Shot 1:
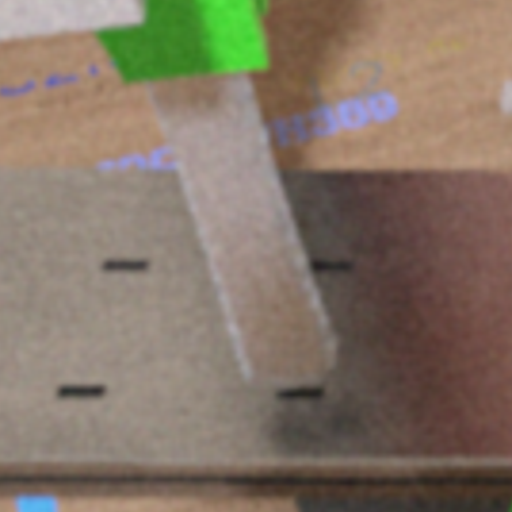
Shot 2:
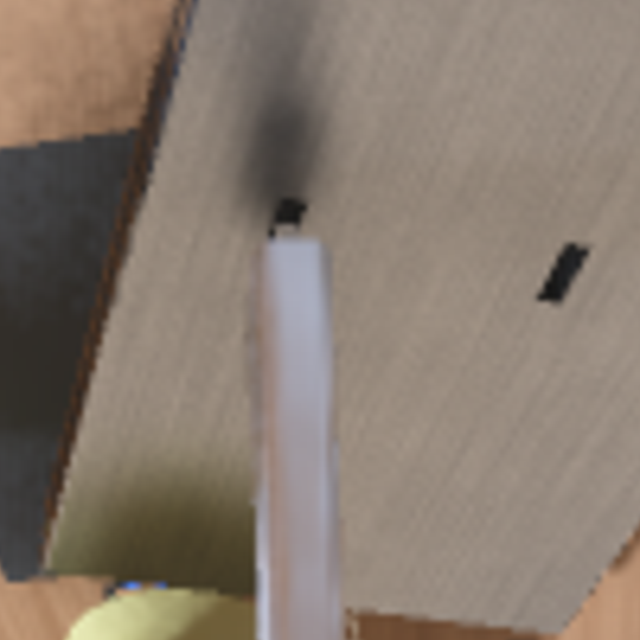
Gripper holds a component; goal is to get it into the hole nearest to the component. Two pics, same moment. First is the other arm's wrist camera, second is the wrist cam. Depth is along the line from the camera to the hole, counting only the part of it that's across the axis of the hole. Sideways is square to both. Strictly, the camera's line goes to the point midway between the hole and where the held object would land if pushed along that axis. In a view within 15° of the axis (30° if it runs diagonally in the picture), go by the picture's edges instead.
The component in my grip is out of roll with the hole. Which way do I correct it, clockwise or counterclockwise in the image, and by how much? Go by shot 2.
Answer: Clockwise, by 11°.
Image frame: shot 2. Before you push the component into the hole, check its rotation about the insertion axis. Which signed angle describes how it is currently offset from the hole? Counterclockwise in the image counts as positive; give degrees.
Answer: +11°
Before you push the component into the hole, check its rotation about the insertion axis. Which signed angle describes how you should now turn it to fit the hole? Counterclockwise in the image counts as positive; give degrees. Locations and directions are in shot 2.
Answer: -11°
